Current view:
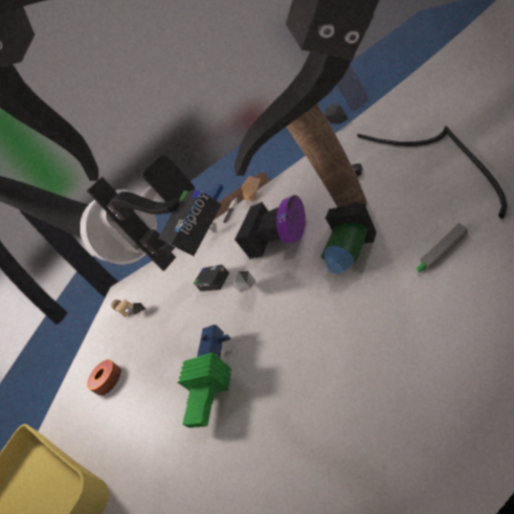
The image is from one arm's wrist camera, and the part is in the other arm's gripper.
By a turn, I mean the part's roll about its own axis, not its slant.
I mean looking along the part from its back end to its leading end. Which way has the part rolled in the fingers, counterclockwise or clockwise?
clockwise

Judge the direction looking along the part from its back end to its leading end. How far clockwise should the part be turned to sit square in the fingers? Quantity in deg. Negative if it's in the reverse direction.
-17.0

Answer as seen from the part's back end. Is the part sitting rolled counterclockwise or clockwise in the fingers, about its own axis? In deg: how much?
clockwise, 17.0°
